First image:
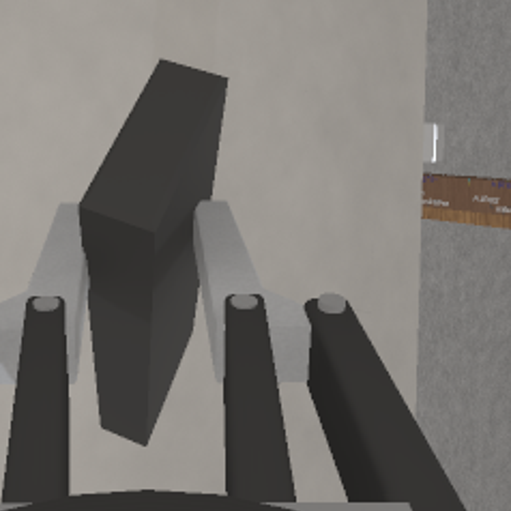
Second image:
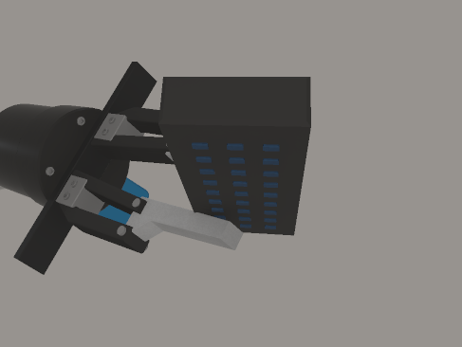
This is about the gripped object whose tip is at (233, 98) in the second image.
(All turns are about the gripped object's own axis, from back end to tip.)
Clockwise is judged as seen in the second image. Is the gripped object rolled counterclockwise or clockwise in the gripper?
Counterclockwise

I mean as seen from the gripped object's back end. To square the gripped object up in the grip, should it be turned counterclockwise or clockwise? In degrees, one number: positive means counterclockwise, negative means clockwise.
23
